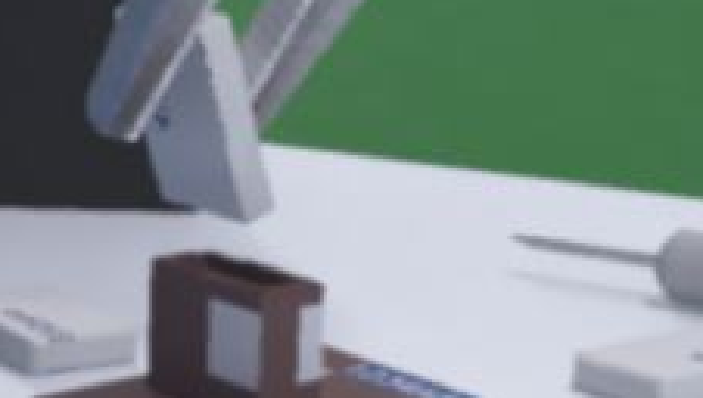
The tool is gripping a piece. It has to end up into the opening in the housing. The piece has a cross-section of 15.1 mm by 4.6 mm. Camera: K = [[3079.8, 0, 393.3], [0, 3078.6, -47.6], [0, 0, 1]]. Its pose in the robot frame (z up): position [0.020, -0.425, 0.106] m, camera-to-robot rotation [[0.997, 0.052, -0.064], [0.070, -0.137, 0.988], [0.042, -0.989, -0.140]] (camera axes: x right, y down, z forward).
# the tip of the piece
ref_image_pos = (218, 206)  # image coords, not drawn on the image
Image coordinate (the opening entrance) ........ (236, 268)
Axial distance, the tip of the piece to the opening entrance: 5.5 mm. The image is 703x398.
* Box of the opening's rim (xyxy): [173, 251, 301, 286]
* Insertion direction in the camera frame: [-0.04, 0.99, 0.14]
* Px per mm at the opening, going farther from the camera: 2.2
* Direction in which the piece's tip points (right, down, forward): [0.20, 0.91, 0.36]
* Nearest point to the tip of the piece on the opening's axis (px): (238, 220)
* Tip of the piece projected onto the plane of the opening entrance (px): (217, 253)
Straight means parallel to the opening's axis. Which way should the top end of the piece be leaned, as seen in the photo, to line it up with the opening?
Right
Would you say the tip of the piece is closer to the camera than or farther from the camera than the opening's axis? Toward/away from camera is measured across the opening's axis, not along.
Farther
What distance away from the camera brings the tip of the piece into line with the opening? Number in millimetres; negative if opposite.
-6.7
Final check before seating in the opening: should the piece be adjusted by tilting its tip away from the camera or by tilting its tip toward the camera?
It should be adjusted by tilting its tip 13° toward the camera.
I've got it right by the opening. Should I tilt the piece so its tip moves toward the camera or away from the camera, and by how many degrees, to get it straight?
Tip toward the camera, 13°
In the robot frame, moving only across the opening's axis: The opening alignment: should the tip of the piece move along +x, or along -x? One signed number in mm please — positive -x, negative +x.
-3.0
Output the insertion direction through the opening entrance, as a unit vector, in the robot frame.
[0.00, 0.00, -1.00]
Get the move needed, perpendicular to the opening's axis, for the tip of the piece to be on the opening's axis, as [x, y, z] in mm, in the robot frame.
[3.0, -6.4, 0.0]
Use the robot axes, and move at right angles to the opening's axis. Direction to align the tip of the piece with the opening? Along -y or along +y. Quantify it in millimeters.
-y, 6.4 mm
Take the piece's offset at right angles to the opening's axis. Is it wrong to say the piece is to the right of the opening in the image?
Yes
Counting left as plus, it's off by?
2.2 mm
